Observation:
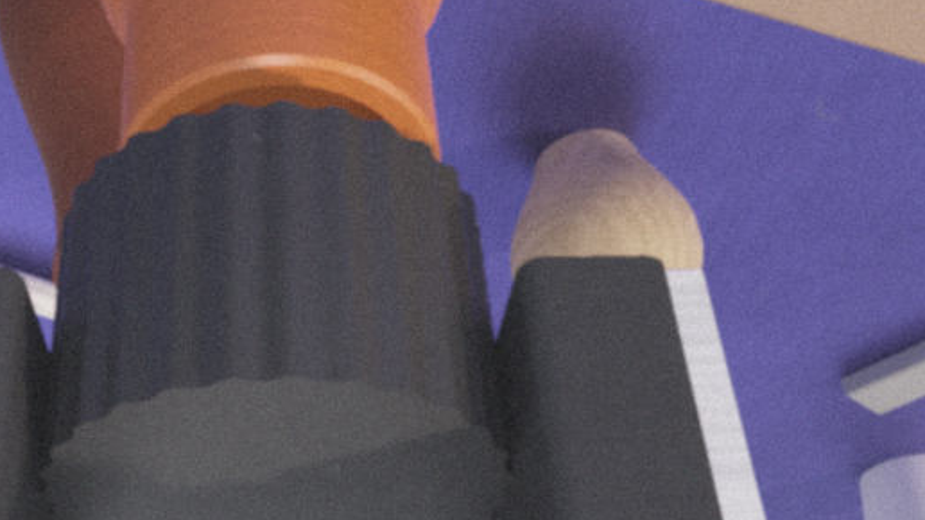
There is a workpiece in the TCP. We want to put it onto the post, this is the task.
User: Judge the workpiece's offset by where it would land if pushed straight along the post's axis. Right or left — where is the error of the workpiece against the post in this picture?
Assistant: Left

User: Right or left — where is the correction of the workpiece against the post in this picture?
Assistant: Right

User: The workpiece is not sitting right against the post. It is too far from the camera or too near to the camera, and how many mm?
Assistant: Too near to the camera, by 0.6 mm.

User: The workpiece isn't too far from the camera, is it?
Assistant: No, it isn't.
